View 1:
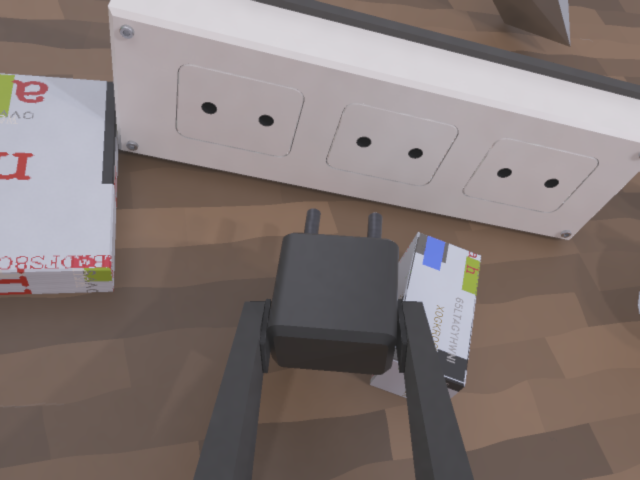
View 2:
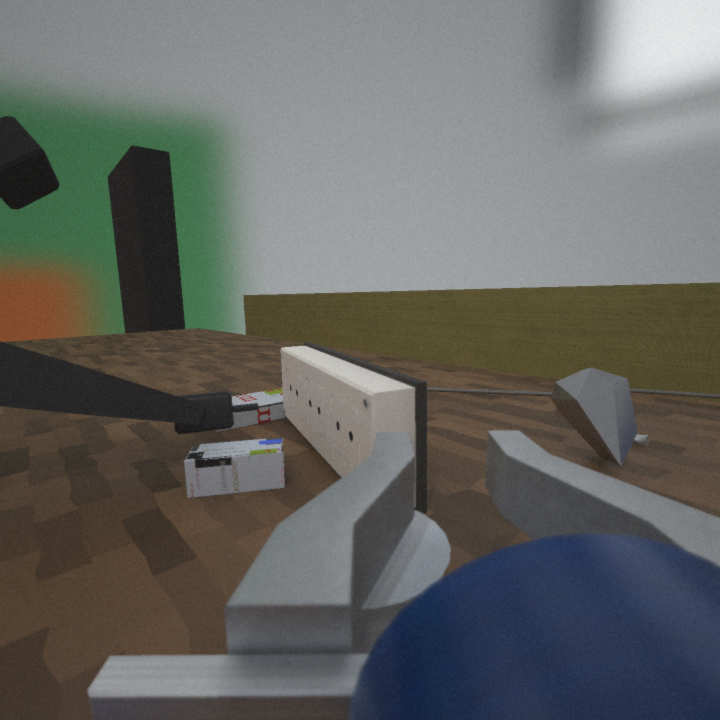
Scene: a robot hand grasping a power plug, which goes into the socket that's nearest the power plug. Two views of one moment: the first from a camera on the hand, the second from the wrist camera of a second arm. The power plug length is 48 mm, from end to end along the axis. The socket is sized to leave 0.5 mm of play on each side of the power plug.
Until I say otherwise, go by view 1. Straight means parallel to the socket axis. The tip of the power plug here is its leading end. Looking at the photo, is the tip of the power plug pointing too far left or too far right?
It's pointing too far right.
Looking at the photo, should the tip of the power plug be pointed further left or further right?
It should be pointed further left.
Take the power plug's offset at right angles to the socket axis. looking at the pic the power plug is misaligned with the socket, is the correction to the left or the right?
to the right
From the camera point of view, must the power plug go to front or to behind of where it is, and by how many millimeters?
To behind, 5.4 mm
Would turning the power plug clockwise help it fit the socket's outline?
Yes.
